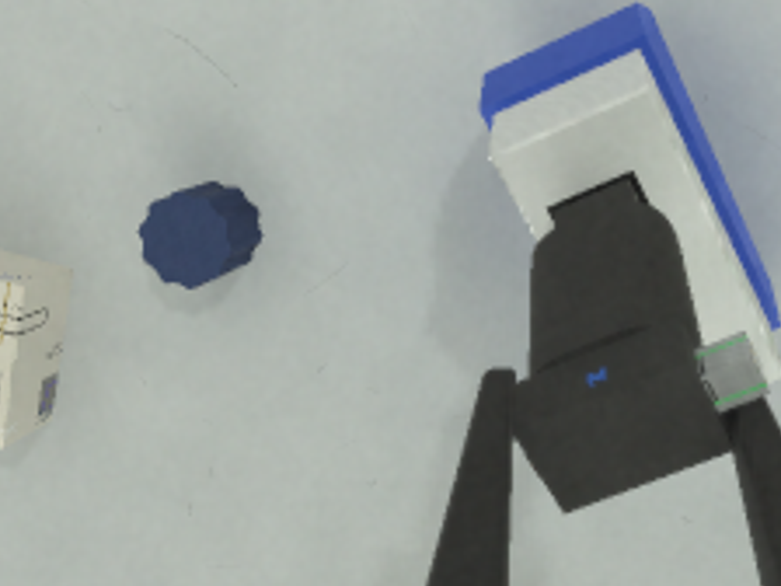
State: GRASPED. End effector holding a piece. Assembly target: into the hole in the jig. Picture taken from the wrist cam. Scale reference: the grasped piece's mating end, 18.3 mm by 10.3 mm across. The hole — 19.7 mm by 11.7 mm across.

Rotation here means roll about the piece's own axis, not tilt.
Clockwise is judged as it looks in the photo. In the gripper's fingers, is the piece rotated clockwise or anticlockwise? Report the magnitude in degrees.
Anticlockwise, 26.4°

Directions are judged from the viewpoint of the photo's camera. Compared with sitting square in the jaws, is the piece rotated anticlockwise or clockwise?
Anticlockwise
